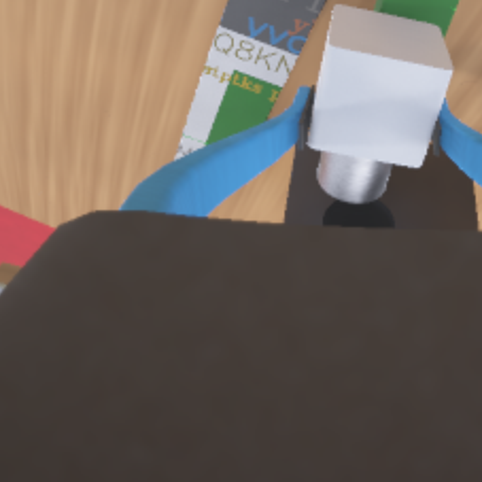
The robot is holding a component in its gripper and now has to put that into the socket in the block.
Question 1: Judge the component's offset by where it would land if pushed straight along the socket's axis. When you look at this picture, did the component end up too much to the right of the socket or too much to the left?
left

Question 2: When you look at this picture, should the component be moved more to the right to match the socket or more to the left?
right

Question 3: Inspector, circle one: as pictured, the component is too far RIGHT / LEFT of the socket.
Left

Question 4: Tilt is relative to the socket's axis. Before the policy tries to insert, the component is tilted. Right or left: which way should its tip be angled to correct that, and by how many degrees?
Right, 8.5 degrees

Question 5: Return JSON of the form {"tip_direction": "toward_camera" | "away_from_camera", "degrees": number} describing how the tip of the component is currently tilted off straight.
{"tip_direction": "toward_camera", "degrees": 15.0}

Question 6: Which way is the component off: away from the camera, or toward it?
away

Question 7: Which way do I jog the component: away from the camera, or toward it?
toward
